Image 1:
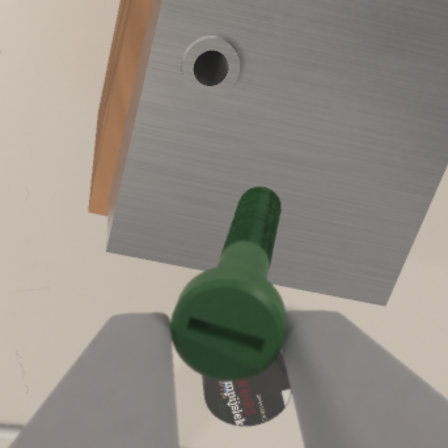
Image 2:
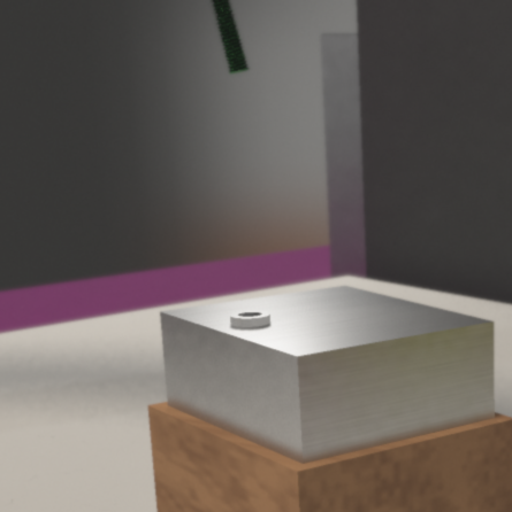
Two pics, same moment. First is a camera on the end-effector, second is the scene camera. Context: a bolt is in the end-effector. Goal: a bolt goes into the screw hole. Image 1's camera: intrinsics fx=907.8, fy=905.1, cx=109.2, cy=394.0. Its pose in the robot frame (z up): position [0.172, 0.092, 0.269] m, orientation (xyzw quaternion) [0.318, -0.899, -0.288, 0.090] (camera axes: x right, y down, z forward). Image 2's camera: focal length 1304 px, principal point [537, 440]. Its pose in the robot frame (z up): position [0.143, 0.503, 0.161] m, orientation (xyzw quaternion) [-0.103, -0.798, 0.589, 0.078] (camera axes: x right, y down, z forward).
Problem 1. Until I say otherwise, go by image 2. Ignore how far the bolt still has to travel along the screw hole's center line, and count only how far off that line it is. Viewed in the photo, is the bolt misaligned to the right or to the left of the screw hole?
Right
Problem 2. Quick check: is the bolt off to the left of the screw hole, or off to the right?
It's off to the right.
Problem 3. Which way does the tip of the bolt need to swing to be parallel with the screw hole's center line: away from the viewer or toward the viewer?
Toward
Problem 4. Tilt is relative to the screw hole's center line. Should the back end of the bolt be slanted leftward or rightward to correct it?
It should be slanted rightward.
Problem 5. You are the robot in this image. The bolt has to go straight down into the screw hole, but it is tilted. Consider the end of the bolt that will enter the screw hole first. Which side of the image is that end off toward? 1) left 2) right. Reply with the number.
2
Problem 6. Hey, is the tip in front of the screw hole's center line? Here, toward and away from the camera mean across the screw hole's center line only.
No
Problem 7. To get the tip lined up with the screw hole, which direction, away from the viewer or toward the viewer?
Toward
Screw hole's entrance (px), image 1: [210, 68]
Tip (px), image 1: [259, 206]
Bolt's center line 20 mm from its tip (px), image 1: [245, 260]
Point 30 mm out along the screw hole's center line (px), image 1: [223, 117]
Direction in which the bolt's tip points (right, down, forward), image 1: [0.22, -0.50, 0.84]
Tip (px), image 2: [239, 71]
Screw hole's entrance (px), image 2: [250, 314]
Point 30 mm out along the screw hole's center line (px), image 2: [243, 210]
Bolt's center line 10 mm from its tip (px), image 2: [229, 34]
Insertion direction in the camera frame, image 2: [0.00, 0.96, 0.29]
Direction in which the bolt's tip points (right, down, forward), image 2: [0.18, 0.90, 0.40]
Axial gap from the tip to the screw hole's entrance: 67.9 mm
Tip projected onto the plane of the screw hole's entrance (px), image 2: [254, 313]
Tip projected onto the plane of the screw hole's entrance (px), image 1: [220, 67]
